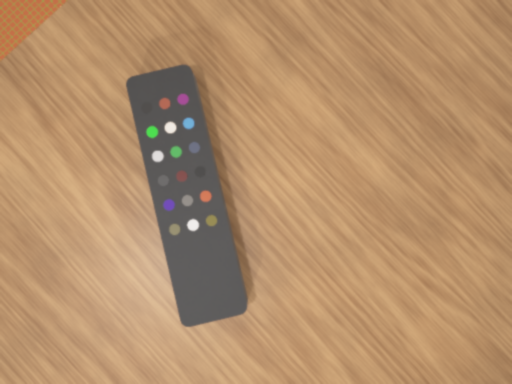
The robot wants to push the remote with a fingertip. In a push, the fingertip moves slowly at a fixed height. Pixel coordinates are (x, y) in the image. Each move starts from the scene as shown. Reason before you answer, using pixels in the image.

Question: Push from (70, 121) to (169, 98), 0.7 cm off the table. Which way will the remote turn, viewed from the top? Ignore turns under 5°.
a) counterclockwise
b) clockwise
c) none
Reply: Center of mass: (188, 194)
Looking along the push, its line passes 6.6 cm left of the center of mass.
Pushing on the left turns it clockwise.
Answer: b

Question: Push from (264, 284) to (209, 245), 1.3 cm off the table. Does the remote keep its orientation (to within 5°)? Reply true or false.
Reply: Center of mass: (188, 194)
Looking along the push, its line passes 1.9 cm left of the center of mass.
Pushing on the left turns it clockwise.
Answer: false

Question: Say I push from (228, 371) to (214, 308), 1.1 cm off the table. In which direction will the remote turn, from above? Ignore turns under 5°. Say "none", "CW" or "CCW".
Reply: Center of mass: (188, 194)
The line of the push goes through the center of mass.
That leaves almost no lever to turn it.
Answer: none

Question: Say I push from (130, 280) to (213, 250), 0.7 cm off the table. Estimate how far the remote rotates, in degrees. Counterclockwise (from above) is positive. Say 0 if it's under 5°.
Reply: Center of mass: (188, 194)
Looking along the push, its line passes 4.0 cm right of the center of mass.
Pushing on the right turns it counterclockwise.
Answer: 31

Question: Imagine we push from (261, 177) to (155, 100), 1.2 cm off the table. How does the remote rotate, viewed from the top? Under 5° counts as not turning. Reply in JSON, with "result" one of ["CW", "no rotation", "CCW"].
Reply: Center of mass: (188, 194)
Looking along the push, its line passes 3.7 cm right of the center of mass.
Pushing on the right turns it counterclockwise.
Answer: {"result": "CCW"}
